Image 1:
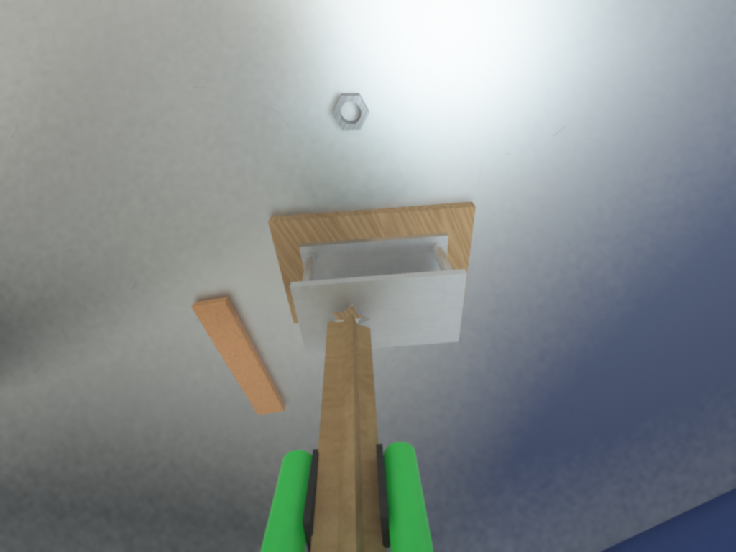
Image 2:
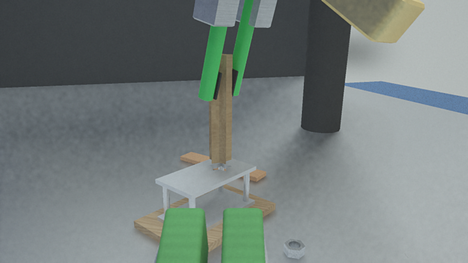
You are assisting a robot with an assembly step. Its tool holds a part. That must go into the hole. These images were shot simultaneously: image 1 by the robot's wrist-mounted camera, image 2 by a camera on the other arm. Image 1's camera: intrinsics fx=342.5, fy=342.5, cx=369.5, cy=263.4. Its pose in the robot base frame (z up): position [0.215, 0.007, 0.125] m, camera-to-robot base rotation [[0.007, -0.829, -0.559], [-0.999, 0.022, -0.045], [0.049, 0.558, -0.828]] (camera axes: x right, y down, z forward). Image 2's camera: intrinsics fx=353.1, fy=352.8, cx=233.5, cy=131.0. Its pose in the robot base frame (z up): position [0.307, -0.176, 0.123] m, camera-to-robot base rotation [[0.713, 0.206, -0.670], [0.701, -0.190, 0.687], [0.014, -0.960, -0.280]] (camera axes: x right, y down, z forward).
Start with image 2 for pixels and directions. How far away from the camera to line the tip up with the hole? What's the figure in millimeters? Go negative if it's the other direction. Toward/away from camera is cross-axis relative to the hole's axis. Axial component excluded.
0

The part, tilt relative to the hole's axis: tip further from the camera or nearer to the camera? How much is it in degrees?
0°

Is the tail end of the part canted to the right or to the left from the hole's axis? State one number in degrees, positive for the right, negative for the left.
0
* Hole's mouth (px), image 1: (347, 320)
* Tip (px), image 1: (347, 329)
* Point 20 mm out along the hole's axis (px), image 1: (347, 355)
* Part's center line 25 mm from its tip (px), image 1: (347, 378)
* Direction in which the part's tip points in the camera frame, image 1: [-0.05, -0.56, 0.83]
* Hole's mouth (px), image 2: (219, 166)
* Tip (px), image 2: (220, 160)
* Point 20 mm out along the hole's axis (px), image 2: (220, 144)
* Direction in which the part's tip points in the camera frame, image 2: [-0.01, 0.96, 0.28]
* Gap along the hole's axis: 6 mm
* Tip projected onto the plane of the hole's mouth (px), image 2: (219, 166)
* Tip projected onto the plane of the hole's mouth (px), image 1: (347, 320)
